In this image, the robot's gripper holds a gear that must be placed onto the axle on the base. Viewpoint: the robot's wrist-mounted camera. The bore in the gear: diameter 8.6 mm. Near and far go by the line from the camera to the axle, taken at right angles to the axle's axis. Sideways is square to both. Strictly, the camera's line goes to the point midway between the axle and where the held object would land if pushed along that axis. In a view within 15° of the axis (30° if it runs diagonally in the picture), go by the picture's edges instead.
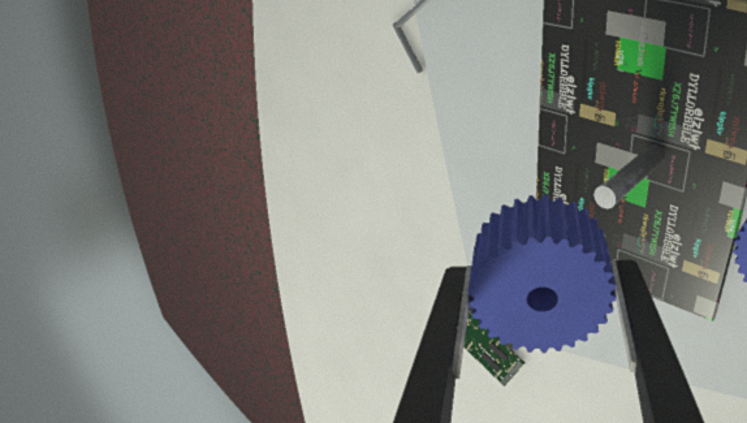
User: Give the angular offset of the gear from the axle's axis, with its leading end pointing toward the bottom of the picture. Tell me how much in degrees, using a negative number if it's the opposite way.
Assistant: -26
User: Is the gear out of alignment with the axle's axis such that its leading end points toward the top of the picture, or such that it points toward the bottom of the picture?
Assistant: Up
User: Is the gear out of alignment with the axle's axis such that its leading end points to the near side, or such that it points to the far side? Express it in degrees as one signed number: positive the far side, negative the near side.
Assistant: +24
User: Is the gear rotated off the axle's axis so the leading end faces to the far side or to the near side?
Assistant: Far side
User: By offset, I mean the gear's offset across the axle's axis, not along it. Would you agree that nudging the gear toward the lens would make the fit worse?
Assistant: No
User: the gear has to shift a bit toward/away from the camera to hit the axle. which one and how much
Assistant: toward, 3 mm
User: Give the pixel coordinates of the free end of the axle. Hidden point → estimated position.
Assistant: (604, 197)
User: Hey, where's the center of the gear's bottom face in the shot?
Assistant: (540, 253)
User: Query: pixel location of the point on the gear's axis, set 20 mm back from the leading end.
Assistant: (542, 294)
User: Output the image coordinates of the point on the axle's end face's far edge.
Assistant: (597, 203)
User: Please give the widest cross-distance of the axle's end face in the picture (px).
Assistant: 24 px
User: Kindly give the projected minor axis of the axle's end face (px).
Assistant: 19 px
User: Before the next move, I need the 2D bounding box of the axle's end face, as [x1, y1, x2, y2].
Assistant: [594, 186, 615, 208]
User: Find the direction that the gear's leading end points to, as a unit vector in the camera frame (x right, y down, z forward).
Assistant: [0.01, -0.45, 0.89]
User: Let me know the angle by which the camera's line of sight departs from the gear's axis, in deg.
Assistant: 34°
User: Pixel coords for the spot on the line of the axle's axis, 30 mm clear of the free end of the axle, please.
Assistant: (558, 236)
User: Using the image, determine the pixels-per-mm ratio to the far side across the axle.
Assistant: 2.3
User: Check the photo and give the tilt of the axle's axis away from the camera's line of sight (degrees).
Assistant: 38°
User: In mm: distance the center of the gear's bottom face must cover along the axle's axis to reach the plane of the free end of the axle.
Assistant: 37 mm
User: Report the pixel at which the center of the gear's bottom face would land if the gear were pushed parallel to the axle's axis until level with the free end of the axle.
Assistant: (599, 203)
